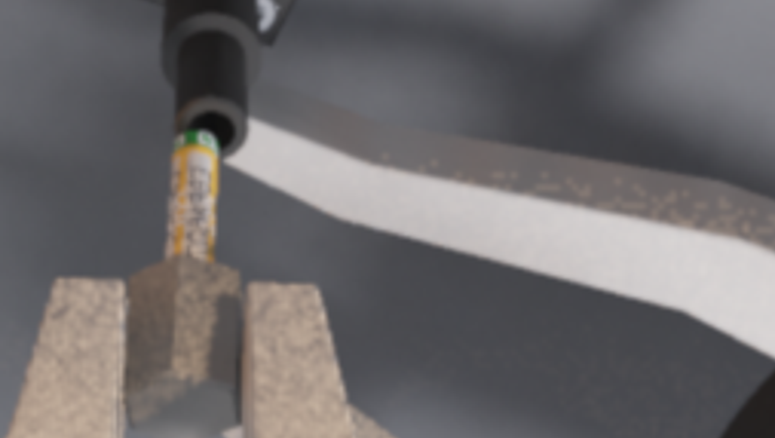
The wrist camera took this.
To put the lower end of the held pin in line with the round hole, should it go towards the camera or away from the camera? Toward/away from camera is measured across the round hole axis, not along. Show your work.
Tip at [195, 143], round hole at [211, 131]
Gap along the axis ≈ 1.0 mm
Pushed straight in, it lands at [195, 138]
Its miss has a component of 7.2 px away from the camera
Scale that way ≈ 7.43 px/mm
Offset = 7.2 / 7.43 = 1.0 mm
Answer: Towards
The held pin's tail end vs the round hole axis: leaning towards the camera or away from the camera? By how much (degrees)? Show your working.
Tip at [195, 143]
30 mm back along its center line: [184, 354]
If it were straight, that would be at [192, 310]
The difference has a component of 49.1 px away from the camera
At about 7.8 px/mm, that's 49.1 / 7.8 = 6.3 mm
Its tail end leans asin(6.3 / 30) = 12° that way, so its tip points towards the camera
Answer: Away, 12°
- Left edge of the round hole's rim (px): [186, 131]
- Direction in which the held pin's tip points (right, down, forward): [0.04, -0.75, 0.66]
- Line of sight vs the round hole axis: 32°
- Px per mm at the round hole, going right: 8.7
